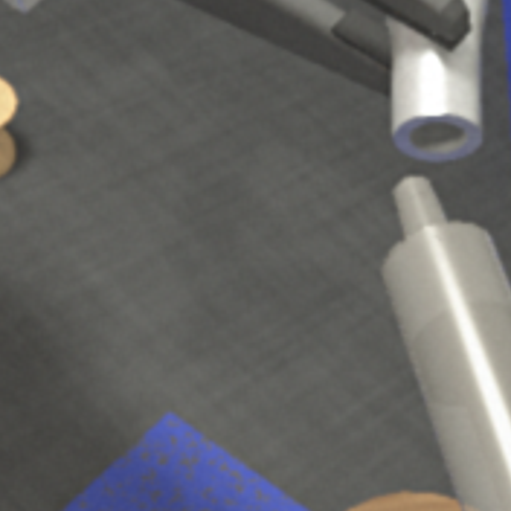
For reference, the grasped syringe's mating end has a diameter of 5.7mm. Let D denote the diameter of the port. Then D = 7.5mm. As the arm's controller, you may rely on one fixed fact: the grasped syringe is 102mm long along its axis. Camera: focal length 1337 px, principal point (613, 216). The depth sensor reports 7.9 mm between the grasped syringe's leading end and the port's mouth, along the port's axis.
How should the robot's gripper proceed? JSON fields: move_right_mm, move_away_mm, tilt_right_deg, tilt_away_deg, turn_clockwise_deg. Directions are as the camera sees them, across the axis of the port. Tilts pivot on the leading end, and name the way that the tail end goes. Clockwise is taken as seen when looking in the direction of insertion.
{"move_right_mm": 3.5, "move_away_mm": 0.3, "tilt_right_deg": -15, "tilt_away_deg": 9, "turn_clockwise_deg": 0}
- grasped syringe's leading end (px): (411, 189)
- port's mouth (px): (438, 137)
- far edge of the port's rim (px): (438, 153)
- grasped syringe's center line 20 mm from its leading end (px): (458, 315)
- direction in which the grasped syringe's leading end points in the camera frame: [-0.36, -0.75, 0.55]
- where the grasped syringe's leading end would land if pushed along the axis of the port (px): (411, 136)
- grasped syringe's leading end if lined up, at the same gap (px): (439, 189)
